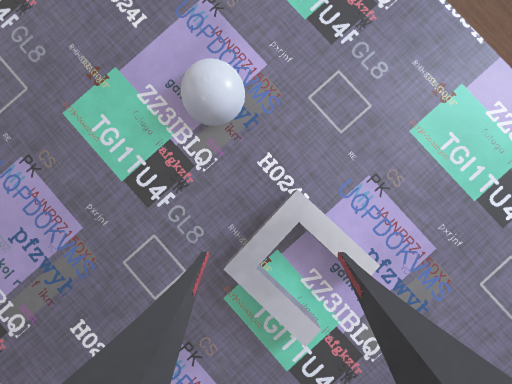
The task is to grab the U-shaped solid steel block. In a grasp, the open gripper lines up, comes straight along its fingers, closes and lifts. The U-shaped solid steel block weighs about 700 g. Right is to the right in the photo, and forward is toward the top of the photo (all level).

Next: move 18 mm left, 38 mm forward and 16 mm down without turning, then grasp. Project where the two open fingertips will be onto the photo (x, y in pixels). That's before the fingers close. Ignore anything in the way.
(190, 200) and (307, 200)

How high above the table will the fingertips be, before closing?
31 mm

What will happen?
The fingers miss it, and close on air.
